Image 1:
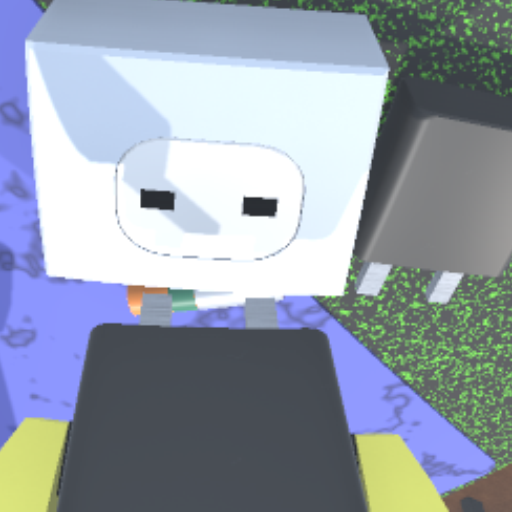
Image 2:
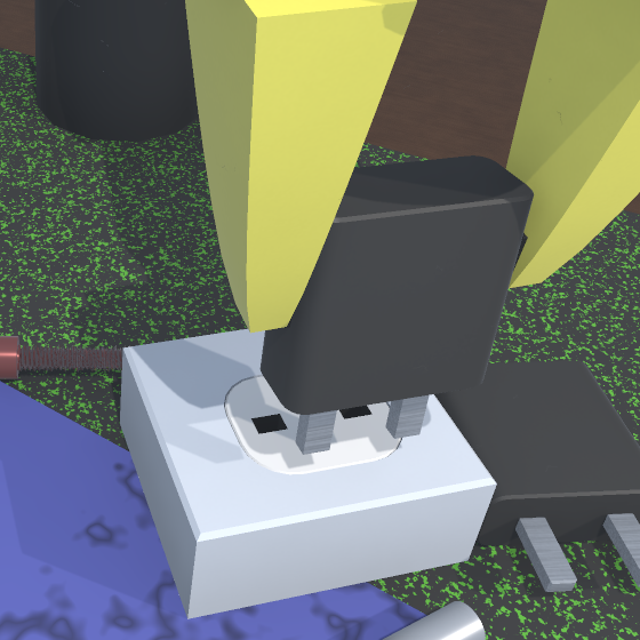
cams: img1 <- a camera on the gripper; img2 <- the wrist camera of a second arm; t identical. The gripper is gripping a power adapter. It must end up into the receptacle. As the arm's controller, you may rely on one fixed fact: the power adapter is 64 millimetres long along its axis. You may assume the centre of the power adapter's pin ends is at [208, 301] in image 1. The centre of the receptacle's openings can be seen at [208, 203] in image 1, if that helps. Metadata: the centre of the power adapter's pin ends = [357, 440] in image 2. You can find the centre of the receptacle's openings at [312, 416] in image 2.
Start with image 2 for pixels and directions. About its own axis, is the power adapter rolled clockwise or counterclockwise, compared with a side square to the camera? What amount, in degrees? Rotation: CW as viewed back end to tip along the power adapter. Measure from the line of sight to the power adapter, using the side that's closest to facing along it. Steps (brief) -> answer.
Across its tip, its midline runs from [298, 450] to [414, 430]
Square to the camera, that would run from [294, 424] to [423, 456]
So it's rolled about 35° counterclockwise
So: counterclockwise, 35 degrees
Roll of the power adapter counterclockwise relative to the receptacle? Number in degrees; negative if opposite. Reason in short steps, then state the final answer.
Across its tip, its midline runs from [298, 450] to [414, 430]
Matched to the receptacle, that would run from [298, 449] to [415, 431]
So it's rolled about 1° counterclockwise
So: 1
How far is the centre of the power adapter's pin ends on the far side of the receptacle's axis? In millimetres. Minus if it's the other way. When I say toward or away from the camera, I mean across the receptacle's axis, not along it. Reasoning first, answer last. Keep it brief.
Image 2: tip at [357, 440], receptacle at [312, 416]
Image 1: tip at [208, 301], receptacle at [208, 203]
Let g be the gap along the axis, d the offset away from image 2's camera, and s the offset to the right in image 2
s ≈ 11.1 mm
In image 2 it looks -2.8 mm out along the axis: 0.71 g + 0.71 d - 0.02 s = -2.8
In image 1 it looks 21.6 mm out along the axis: 0.61 g - 0.66 d + 0.43 s = 21.6
Solving: g = 11.4 mm, d = -15.0 mm
So: -15.0
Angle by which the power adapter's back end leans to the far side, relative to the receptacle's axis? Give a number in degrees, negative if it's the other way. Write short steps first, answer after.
If it were straight, the power adapter would be seen about 44° from end-on
It's seen about 50° from end-on
Its back end leans 50 - 44 = 6° to the far side, so its tip points to the near side
So: 6
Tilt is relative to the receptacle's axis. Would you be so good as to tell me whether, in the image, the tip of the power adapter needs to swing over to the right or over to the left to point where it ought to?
It needs to swing 2° over to the left.
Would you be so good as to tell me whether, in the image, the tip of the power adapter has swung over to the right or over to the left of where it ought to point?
It has swung 2° over to the right.
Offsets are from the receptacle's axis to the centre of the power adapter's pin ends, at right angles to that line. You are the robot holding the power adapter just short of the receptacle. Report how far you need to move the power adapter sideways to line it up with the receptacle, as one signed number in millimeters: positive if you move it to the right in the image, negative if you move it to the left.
-11.1 mm
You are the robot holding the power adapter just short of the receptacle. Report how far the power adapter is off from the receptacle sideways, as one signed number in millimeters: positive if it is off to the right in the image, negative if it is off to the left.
+11.1 mm
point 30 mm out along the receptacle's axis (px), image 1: [202, 303]
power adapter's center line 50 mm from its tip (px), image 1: [211, 490]
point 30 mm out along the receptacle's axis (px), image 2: [330, 323]
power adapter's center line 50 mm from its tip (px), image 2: [396, 247]
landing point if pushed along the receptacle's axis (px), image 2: [349, 474]
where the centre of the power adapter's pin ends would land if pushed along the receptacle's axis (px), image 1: [210, 266]
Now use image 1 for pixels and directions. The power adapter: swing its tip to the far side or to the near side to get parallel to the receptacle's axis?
near side
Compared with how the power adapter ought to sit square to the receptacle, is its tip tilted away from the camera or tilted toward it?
Away from the camera
